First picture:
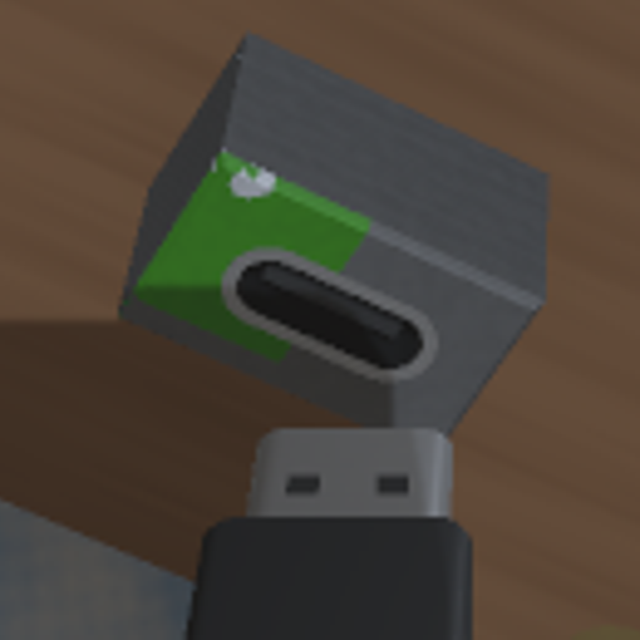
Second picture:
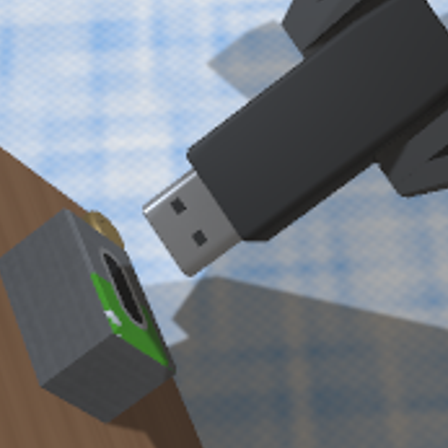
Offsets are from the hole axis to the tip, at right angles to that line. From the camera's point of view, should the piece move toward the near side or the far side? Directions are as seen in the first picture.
Toward the near side.

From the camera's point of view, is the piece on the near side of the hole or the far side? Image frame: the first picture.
The far side.

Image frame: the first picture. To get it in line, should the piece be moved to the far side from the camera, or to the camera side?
To the camera side, 2 mm.

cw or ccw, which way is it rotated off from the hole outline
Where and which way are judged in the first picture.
ccw

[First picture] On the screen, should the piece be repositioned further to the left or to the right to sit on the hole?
It should be repositioned further to the left.

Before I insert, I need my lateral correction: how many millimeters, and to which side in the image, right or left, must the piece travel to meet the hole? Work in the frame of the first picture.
2 mm, left
